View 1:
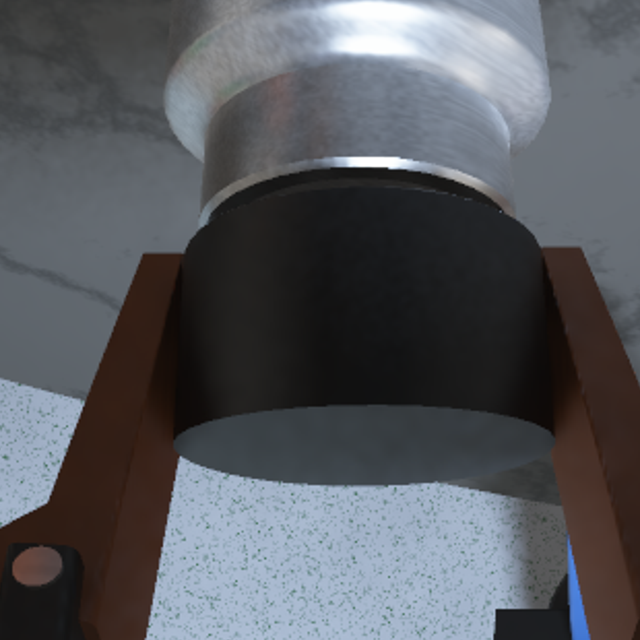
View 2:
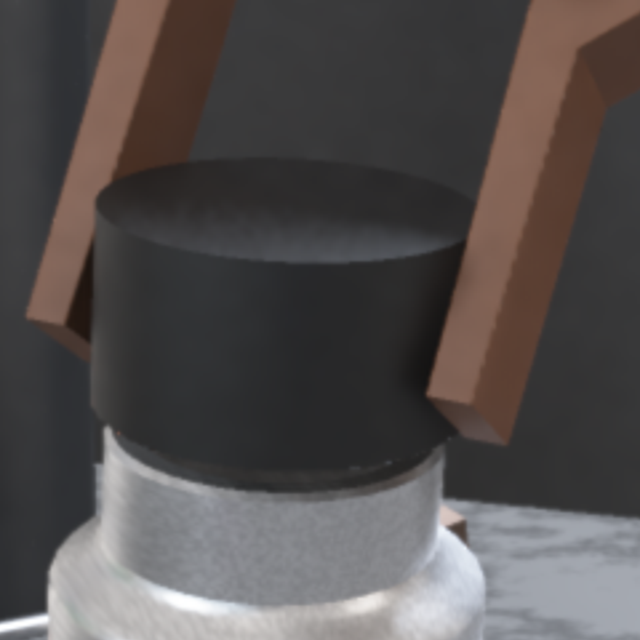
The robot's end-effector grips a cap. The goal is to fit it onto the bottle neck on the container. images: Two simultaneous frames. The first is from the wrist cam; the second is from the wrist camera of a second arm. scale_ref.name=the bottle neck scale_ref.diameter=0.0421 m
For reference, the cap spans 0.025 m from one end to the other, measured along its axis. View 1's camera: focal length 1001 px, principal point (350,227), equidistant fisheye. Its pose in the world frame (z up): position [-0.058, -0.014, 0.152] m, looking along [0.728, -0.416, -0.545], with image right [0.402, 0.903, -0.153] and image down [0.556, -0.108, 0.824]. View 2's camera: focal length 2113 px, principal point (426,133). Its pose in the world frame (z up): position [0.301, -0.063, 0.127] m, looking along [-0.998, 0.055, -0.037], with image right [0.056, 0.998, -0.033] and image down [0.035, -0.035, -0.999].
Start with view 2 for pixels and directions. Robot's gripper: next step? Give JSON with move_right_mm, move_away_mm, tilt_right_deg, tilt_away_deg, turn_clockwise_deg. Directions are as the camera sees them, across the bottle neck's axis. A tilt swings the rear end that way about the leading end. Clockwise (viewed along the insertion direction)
{"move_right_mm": -0.5, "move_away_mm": 0.4, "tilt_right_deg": 0, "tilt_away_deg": 0, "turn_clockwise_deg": 0}
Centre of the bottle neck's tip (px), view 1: (357,238)
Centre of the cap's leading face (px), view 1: (362,266)
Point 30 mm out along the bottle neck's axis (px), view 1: (359,462)
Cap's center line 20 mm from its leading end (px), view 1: (364,414)
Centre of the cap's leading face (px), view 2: (281,399)
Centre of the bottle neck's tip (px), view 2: (275,428)
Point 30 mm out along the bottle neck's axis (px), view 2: (286,194)
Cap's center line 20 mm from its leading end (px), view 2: (288,244)
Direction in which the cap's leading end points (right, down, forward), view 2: [-0.06, 0.97, 0.23]
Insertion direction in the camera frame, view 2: [-0.06, 0.97, 0.23]
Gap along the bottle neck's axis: 4 mm
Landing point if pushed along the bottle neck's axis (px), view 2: (280,429)
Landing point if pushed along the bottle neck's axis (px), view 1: (362,239)
